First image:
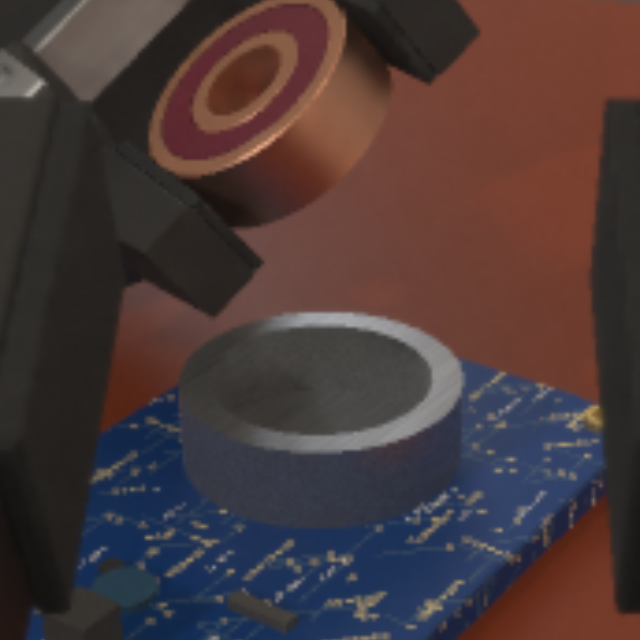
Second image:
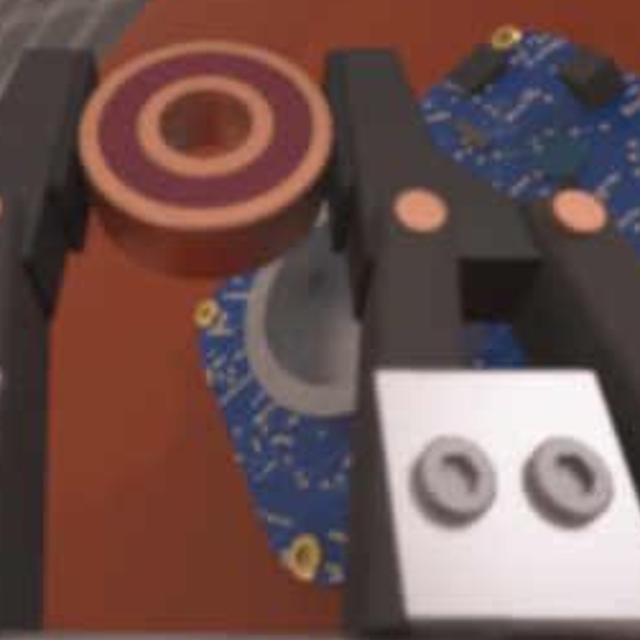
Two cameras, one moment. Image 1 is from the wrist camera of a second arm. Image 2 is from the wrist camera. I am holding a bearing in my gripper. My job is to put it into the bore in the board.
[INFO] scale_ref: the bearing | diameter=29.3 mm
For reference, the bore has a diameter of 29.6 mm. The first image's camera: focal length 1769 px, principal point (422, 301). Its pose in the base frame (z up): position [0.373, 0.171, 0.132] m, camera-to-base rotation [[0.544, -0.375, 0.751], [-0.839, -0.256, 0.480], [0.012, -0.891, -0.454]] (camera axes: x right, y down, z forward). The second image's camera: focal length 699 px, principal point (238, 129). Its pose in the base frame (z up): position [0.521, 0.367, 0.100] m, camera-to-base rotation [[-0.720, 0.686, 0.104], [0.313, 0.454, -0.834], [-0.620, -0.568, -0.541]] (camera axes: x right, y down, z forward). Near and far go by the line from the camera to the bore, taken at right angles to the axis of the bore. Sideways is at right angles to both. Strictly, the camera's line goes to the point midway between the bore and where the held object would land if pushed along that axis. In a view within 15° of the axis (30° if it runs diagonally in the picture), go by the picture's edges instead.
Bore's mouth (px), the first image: (321, 377)
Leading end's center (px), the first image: (293, 134)
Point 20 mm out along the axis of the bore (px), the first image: (319, 240)
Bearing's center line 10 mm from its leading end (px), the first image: (245, 81)
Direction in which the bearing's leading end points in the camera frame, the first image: [0.53, 0.58, 0.62]
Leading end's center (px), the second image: (209, 178)
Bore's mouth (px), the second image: (339, 292)
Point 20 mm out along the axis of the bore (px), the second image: (262, 229)
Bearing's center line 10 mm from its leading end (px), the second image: (205, 124)
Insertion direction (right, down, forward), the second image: [0.62, 0.57, 0.54]
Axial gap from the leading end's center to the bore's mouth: 34.3 mm
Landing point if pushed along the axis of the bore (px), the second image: (354, 297)
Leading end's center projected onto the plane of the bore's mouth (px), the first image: (298, 375)
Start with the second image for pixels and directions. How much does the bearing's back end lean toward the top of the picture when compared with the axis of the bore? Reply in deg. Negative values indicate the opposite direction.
27.1
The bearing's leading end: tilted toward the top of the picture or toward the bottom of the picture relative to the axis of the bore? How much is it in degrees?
27.1° down
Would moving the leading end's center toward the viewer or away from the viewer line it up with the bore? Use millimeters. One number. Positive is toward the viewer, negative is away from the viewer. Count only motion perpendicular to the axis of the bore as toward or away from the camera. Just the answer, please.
-3.0
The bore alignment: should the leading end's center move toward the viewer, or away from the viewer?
Away
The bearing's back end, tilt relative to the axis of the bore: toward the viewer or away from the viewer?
Toward
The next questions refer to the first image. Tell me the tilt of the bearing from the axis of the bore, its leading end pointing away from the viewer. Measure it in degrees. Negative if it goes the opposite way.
17.6
